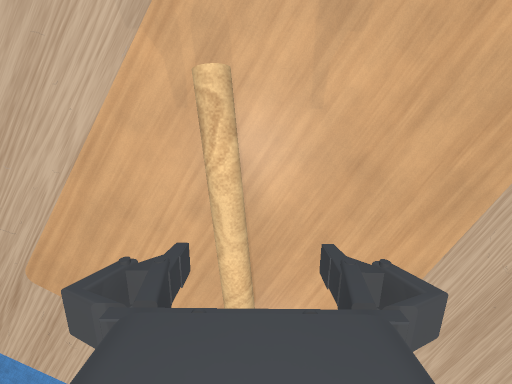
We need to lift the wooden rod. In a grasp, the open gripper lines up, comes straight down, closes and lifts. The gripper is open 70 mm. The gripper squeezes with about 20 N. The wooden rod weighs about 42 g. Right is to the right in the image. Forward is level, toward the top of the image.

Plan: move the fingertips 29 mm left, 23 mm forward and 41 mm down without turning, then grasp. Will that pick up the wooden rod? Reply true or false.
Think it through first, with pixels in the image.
Open fingertips: (161, 195) and (264, 197)
Their height above the table: 5 mm
Way in: clear.
The fingers overlap it by 17 mm from their tips.
Width at the pads: 24 mm
Once gripped, the pads press on it about 5° from head-on.
Weight: about 42 g
Center of mass: (228, 214), 11 mm horizontally from the middle of where it's gripped
The pads can hold that.
Answer: true
